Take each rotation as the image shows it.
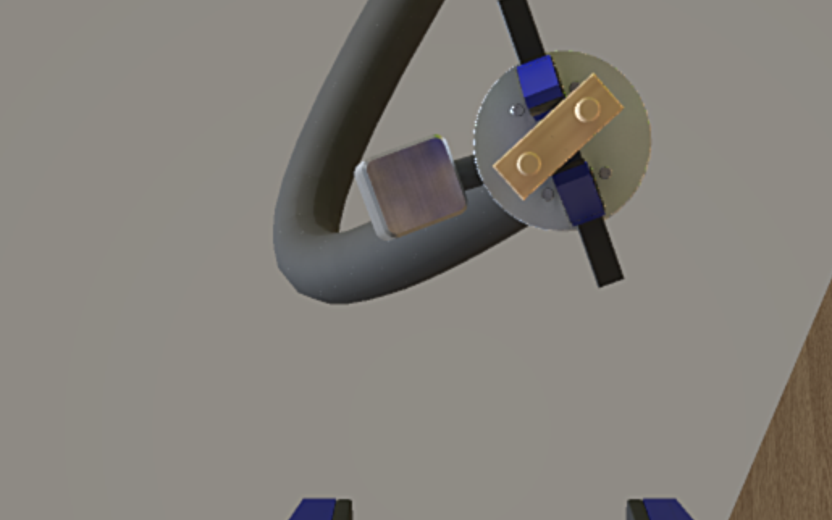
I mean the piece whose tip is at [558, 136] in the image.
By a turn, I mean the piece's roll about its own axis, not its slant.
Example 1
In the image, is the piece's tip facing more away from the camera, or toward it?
toward

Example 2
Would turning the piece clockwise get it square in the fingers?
yes
